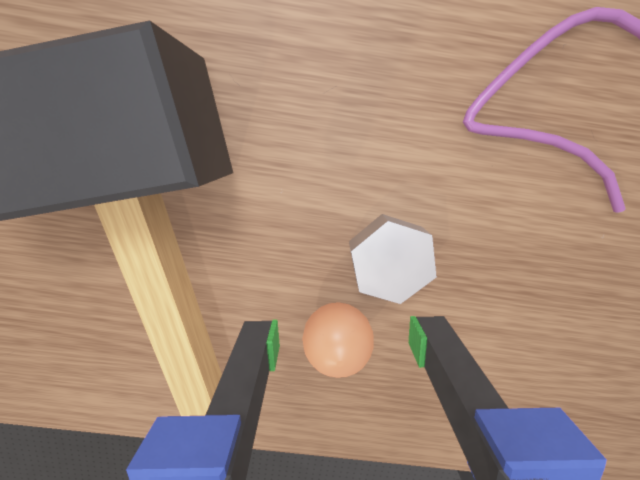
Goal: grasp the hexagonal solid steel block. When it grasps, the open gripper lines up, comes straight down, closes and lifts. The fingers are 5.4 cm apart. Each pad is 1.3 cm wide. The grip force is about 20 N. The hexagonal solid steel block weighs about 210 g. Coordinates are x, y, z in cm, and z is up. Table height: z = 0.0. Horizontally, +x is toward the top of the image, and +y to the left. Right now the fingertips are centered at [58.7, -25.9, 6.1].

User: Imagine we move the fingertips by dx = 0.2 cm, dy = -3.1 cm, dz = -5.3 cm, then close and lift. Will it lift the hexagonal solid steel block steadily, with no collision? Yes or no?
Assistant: Yes

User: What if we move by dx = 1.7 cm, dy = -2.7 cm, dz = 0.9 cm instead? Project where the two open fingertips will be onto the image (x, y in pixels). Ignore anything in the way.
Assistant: [345, 307] and [491, 303]

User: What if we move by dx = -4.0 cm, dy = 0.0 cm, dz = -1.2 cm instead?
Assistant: [285, 385] and [394, 383]
